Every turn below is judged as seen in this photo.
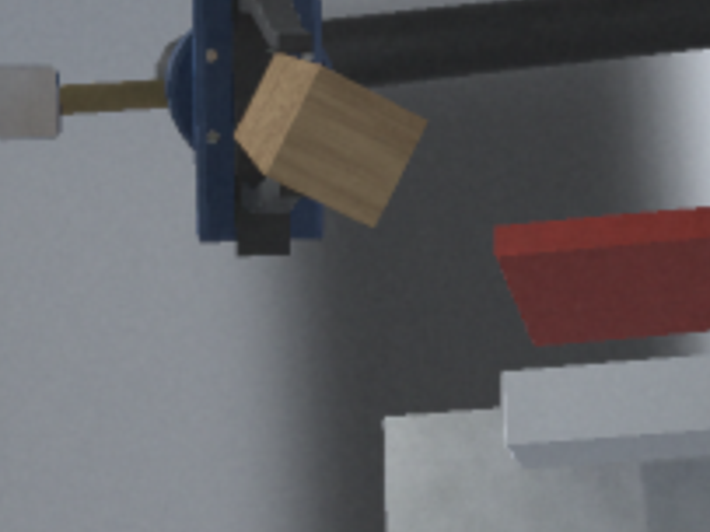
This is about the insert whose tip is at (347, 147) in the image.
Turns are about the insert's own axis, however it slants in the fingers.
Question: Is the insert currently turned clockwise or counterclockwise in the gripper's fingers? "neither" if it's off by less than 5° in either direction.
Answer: clockwise
